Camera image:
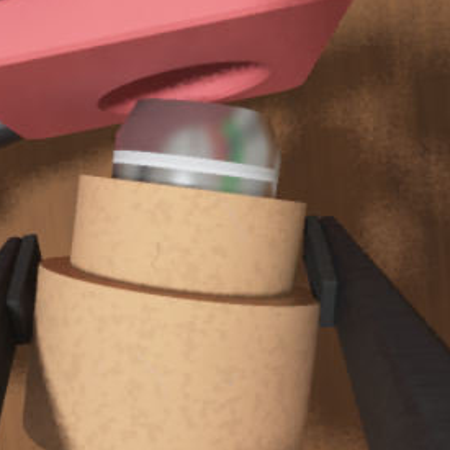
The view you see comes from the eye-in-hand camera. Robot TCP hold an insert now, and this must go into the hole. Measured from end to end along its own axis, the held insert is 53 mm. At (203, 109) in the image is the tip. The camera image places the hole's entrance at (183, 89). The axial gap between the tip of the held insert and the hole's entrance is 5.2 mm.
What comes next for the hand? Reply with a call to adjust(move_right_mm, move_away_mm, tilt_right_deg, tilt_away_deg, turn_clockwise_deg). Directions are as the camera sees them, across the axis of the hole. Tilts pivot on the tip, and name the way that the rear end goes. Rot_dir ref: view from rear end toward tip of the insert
adjust(-2.5, 6.9, 18, -5, 0)
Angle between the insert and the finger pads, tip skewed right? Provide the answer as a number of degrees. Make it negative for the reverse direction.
11
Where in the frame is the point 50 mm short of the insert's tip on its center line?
(163, 415)
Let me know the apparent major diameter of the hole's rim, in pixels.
167 px
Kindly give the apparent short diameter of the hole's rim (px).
37 px
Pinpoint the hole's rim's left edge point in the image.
(102, 106)
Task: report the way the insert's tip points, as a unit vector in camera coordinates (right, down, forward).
[0.12, -0.99, -0.11]
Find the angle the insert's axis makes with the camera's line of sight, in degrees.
84°
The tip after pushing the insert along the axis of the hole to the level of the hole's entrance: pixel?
(197, 77)
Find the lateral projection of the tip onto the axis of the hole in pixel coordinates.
(189, 120)
